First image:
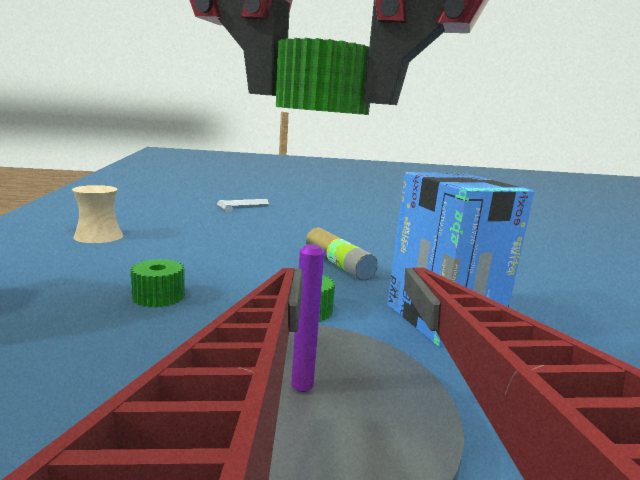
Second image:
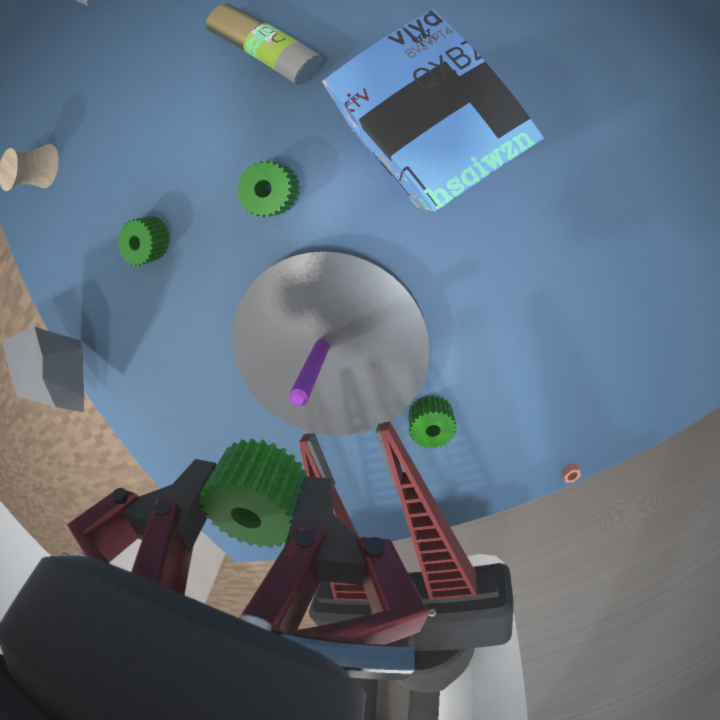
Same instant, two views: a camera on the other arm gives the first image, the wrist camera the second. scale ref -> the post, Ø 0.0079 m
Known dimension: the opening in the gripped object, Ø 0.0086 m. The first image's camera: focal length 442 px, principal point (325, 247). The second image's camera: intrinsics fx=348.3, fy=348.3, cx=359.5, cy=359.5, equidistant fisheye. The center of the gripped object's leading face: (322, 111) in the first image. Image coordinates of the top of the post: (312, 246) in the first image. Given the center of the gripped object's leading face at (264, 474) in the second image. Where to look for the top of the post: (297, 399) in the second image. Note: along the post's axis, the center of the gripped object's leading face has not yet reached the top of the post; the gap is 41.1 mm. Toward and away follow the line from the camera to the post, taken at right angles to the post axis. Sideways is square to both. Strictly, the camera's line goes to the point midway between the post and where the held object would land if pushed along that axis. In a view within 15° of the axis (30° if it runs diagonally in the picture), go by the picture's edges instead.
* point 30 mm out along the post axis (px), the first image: (319, 150)
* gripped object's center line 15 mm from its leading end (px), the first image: (326, 54)
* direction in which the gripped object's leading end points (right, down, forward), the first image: [-0.08, 0.95, 0.30]
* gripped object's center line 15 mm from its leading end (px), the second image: (248, 512)
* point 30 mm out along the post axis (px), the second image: (275, 450)
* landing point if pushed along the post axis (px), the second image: (297, 400)
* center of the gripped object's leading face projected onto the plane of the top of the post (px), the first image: (312, 246)
